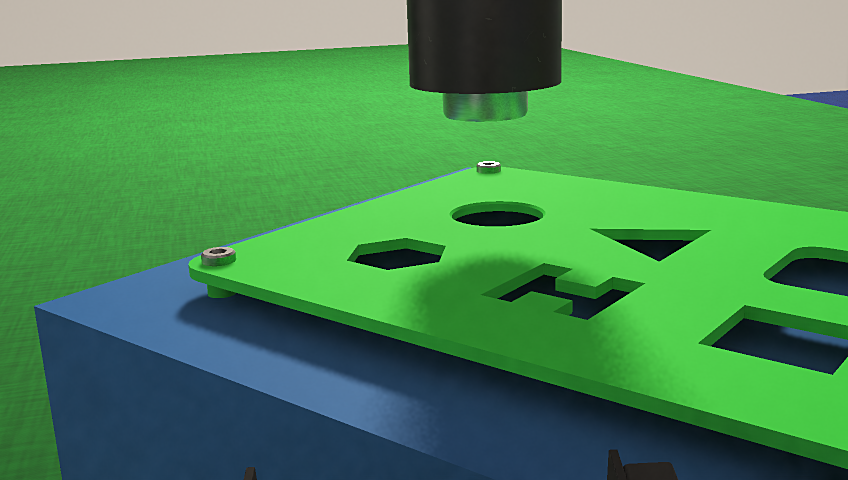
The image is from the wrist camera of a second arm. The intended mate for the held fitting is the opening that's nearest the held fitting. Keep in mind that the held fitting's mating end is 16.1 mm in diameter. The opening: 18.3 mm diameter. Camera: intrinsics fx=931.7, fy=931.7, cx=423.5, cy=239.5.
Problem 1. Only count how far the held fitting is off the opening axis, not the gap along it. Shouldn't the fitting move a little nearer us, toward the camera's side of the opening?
No
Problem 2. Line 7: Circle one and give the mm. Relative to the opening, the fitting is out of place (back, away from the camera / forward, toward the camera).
Forward, toward the camera, 4.7 mm
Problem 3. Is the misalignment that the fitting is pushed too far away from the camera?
No
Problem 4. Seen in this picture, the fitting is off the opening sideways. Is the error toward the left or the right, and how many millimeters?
Toward the left, 2.1 mm
